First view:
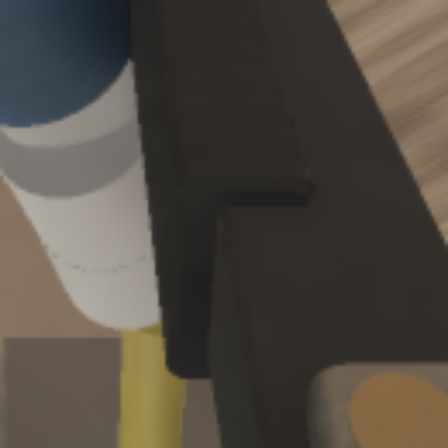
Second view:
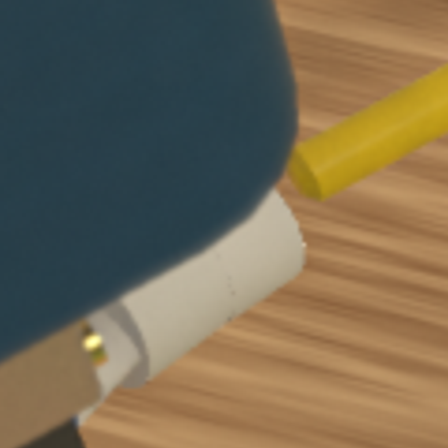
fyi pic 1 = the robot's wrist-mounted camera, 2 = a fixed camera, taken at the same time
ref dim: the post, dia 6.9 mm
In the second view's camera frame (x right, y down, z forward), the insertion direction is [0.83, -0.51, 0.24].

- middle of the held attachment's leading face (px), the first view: (131, 254)
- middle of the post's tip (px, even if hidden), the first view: (157, 295)
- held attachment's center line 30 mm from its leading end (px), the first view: (54, 73)
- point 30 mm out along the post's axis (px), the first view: (168, 58)
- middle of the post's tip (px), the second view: (295, 181)
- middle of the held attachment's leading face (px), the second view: (259, 220)
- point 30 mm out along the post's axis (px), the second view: (62, 308)
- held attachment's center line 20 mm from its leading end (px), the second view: (126, 308)
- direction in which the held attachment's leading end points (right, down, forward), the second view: [0.63, -0.56, 0.54]
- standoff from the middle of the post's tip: 6.2 mm
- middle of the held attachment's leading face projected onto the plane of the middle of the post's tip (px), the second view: (306, 194)
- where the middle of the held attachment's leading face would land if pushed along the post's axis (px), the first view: (130, 300)
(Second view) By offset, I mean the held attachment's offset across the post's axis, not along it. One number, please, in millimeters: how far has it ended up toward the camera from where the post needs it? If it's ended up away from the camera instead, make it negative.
+2.2 mm
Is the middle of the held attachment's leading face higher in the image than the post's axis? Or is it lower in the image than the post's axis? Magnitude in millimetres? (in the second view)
lower, 1.9 mm
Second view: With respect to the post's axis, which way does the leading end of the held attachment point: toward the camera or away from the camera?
away
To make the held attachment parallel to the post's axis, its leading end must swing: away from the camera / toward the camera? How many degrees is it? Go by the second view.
toward, 20°
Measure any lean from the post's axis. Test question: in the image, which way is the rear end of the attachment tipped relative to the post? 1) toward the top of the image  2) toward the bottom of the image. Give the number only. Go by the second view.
2
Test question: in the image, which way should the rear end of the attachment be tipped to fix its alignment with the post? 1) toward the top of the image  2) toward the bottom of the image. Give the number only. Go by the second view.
1
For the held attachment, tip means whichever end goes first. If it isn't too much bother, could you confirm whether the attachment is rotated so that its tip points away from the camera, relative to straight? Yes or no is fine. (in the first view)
Yes
